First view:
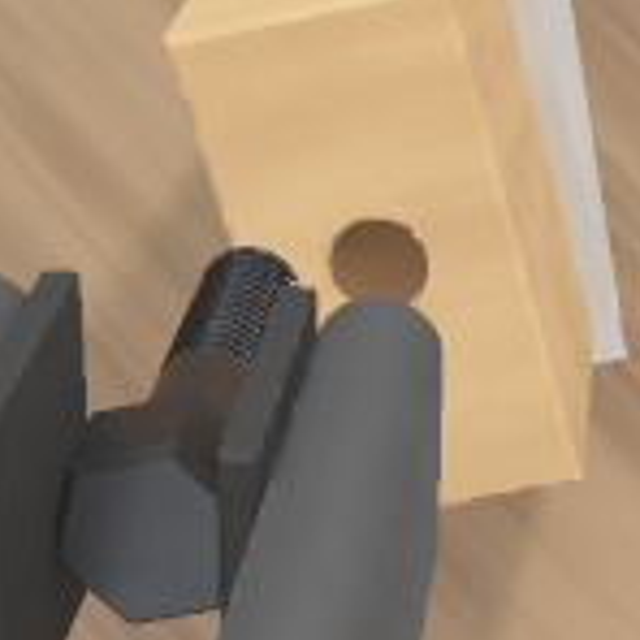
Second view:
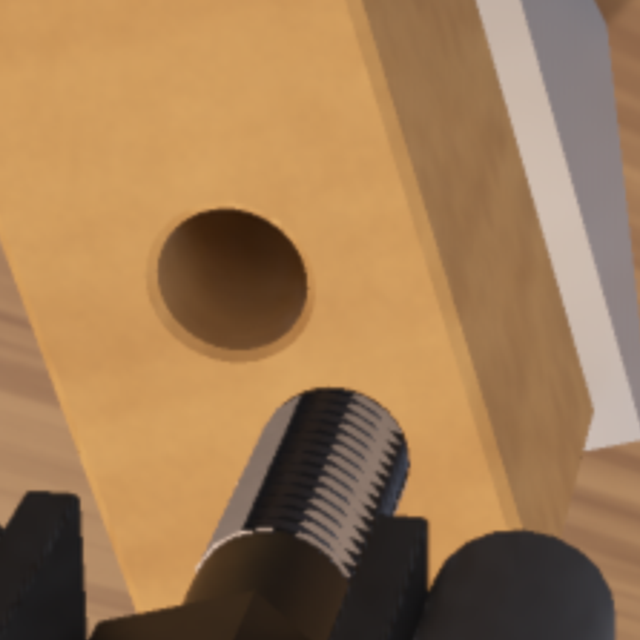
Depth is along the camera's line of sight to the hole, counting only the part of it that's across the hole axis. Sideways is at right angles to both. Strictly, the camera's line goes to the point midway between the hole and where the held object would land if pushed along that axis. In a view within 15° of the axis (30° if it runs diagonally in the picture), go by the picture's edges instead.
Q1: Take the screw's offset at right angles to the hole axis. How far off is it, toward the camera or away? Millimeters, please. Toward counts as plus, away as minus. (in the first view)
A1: +1.1 mm

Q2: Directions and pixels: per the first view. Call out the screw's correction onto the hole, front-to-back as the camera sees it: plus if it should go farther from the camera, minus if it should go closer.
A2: +1.1 mm

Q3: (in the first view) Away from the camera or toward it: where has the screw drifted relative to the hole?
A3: Toward it

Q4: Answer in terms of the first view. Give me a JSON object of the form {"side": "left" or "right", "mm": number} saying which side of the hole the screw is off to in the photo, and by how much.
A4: {"side": "left", "mm": 8.9}
